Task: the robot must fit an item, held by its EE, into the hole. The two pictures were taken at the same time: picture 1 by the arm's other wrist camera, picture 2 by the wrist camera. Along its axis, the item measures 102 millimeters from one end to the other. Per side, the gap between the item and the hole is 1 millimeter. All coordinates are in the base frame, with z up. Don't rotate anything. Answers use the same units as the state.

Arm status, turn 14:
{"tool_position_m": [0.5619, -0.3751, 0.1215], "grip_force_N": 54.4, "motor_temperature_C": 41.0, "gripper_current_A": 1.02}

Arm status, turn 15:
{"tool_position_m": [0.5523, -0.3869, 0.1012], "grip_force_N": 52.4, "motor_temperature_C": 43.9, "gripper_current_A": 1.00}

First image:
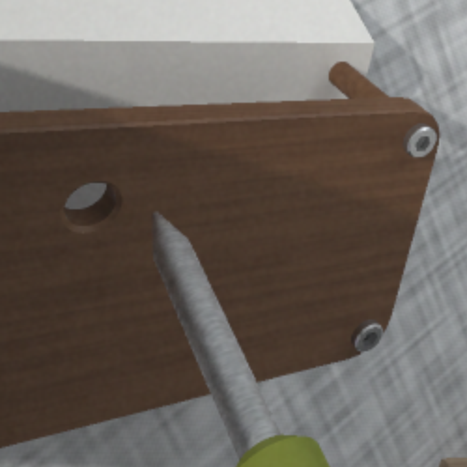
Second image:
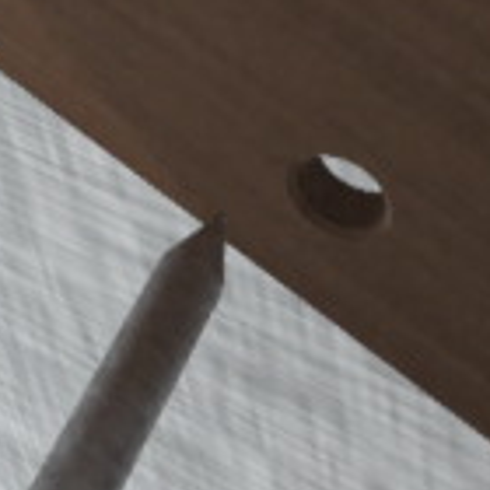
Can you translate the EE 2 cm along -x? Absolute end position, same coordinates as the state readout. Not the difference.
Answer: [0.5323, -0.3869, 0.1012]
